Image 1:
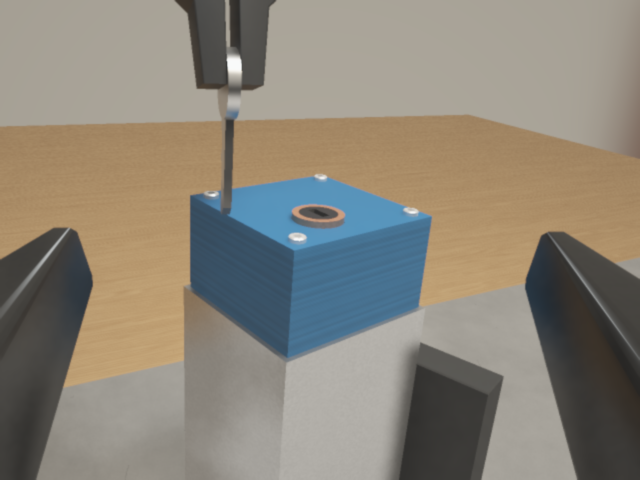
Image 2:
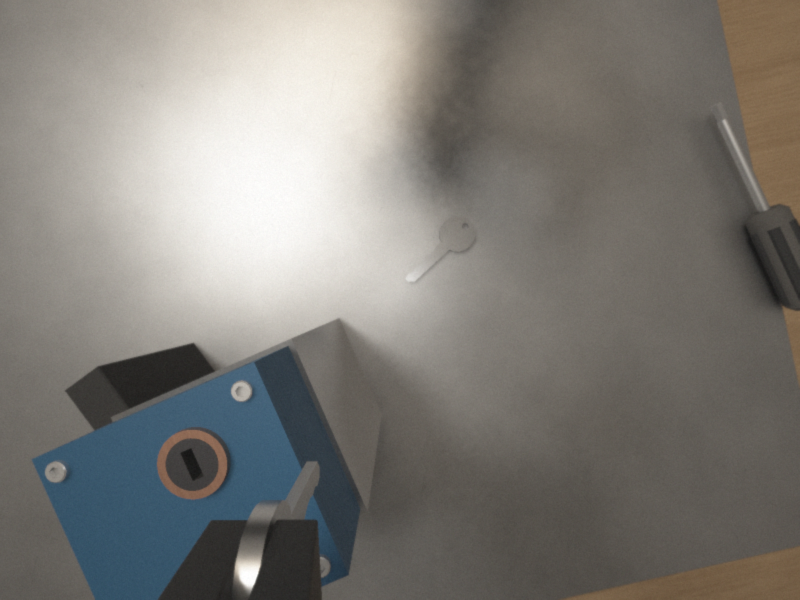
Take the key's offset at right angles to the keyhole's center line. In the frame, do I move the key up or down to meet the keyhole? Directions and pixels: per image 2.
up
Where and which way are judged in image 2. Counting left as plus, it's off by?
-30.9 mm
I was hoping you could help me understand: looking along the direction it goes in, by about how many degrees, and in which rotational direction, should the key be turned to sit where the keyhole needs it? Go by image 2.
23° counterclockwise
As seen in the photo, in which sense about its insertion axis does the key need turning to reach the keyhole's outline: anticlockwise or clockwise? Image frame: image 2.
anticlockwise
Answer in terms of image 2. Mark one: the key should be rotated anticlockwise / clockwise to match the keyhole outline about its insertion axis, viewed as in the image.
anticlockwise
